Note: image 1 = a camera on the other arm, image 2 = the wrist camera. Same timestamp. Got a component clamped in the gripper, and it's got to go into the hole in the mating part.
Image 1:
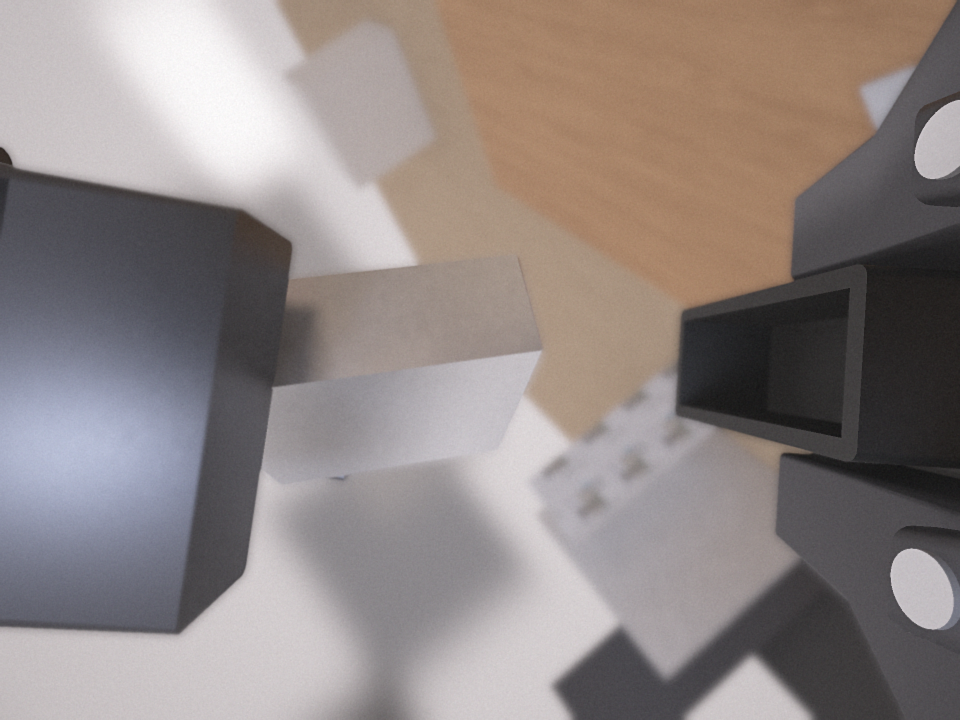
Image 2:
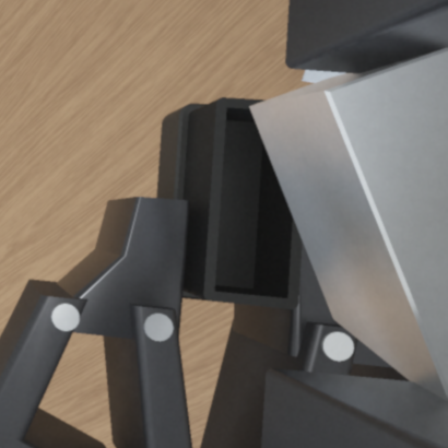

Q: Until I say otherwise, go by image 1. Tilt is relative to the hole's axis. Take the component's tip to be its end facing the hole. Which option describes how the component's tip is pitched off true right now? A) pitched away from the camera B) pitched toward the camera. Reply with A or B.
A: A
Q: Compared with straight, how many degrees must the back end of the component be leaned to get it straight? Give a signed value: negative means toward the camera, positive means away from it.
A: +8.4°
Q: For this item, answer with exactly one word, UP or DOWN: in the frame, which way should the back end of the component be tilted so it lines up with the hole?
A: UP
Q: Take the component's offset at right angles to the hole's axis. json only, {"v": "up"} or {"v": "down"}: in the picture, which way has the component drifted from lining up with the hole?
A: {"v": "down"}
